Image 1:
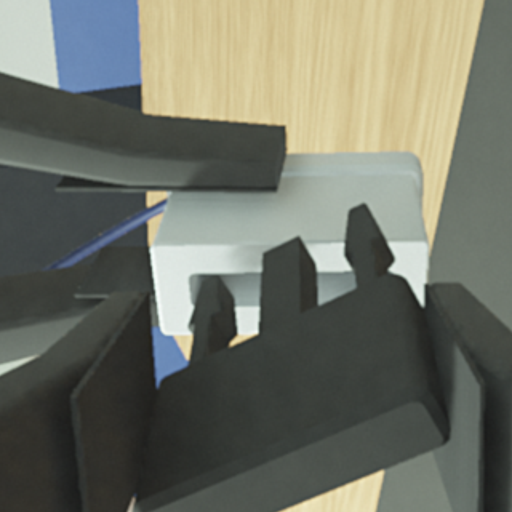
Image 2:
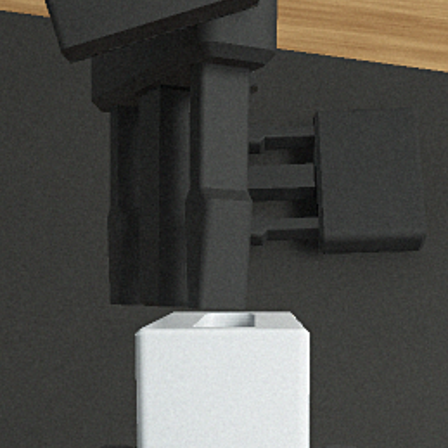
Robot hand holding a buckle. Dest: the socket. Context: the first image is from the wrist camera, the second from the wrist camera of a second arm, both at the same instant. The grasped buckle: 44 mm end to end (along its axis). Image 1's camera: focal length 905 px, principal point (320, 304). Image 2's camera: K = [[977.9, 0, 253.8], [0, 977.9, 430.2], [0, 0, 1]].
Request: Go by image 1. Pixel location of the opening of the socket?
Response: (291, 289)
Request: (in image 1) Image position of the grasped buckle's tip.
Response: (289, 256)
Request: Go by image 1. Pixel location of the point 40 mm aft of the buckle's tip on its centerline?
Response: (287, 450)
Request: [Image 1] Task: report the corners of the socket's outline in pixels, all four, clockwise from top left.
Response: (187, 273), (395, 269), (394, 304), (190, 308)
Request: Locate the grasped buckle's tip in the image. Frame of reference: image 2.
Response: (171, 306)
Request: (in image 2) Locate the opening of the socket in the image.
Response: (228, 319)
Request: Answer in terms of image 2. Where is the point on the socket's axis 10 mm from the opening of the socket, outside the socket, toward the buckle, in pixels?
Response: (227, 222)
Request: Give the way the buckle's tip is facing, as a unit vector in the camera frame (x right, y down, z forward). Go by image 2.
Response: [-0.02, 0.99, 0.13]
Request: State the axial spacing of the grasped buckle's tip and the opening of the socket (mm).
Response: 1.3 mm
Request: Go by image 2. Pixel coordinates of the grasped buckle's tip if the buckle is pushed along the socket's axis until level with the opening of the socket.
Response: (171, 319)
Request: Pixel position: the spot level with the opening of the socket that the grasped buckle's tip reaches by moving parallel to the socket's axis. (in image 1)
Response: (290, 252)
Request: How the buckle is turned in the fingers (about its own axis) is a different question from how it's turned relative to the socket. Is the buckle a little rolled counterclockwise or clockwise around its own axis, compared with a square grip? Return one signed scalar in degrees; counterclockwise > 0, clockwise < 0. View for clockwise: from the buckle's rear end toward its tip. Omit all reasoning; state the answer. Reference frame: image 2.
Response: 27
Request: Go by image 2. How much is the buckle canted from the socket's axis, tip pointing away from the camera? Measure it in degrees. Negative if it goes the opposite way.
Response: -1
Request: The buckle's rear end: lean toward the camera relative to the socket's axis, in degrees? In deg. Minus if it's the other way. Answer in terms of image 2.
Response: -1
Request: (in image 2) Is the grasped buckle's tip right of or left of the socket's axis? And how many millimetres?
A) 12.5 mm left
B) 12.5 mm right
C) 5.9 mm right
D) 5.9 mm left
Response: D
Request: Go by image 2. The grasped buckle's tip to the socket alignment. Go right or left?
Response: Right
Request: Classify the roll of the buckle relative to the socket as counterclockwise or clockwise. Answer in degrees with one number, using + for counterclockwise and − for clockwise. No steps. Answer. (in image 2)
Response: 27
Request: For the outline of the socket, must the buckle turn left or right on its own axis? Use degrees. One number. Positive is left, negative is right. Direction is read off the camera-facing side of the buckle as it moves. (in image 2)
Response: 27
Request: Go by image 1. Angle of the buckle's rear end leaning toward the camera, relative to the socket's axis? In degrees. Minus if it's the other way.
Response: -1
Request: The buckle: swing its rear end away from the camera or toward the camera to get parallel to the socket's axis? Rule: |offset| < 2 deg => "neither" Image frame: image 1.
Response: neither
